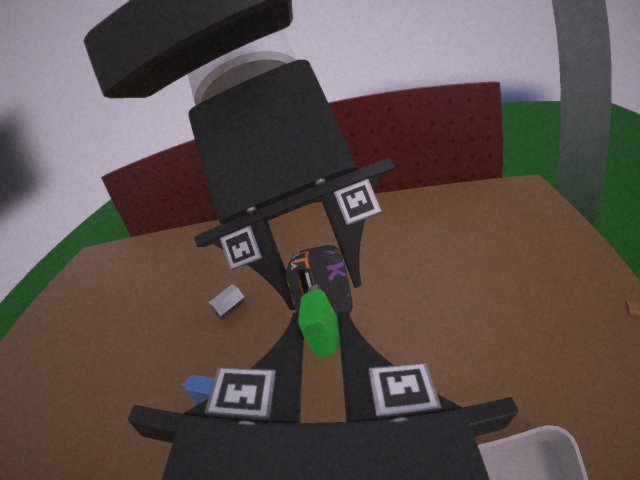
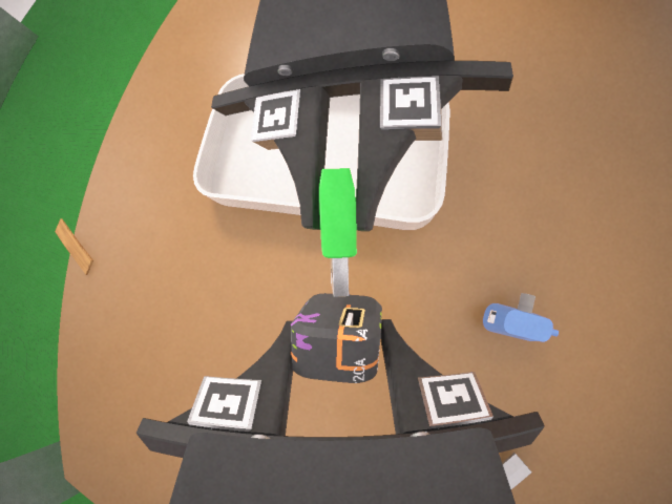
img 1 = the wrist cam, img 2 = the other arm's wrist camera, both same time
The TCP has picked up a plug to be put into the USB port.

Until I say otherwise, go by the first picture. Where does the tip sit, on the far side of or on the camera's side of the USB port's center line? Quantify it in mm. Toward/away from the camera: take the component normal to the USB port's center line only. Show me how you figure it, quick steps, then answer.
The first picture: tip at (319, 297), USB port at (307, 283)
The second picture: tip at (339, 289), USB port at (352, 317)
Let g be the gap along the axis, d the offset away from the first picture's camera, and s the offset to the right in the first picture
s ≈ 6.0 mm
In the first picture it looks 4.7 mm out along the axis: 0.39 g + 0.92 d - 0.05 s = 4.7
In the second picture it looks 8.2 mm out along the axis: 0.92 g + 0.36 d + 0.17 s = 8.2
Solving: g = 6.8 mm, d = 2.5 mm
Answer: Far side, 2.5 mm

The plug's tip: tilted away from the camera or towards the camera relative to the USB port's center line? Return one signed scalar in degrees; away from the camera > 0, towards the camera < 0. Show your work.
If it were straight, the plug would be seen about 25° from end-on
It's seen about 22° from end-on
Its back end leans 25 - 22 = 3° towards the camera, so its tip points away from the camera
Answer: 3

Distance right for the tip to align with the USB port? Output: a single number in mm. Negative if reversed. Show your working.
Tip at (319, 297), USB port at (307, 283)
Gap along the axis ≈ 6.8 mm
Pushed straight in, it lands at (319, 291)
Its miss has a component of 13.7 px right
Scale that way ≈ 2.29 px/mm
Offset = 13.7 / 2.29 = 6.0 mm
Answer: -6.0

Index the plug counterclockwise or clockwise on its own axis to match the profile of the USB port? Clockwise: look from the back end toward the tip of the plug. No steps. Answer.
Clockwise

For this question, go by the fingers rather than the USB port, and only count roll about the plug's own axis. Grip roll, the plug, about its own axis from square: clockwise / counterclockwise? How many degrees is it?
Counterclockwise, 25°
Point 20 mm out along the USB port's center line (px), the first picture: (303, 304)
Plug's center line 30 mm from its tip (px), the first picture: (319, 331)
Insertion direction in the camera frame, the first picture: [0.03, -0.24, 0.97]
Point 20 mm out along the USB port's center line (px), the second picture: (355, 250)
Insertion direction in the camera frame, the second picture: [-0.02, 0.98, 0.21]
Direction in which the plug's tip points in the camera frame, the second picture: [0.03, 0.97, 0.24]
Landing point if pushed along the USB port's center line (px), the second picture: (338, 310)
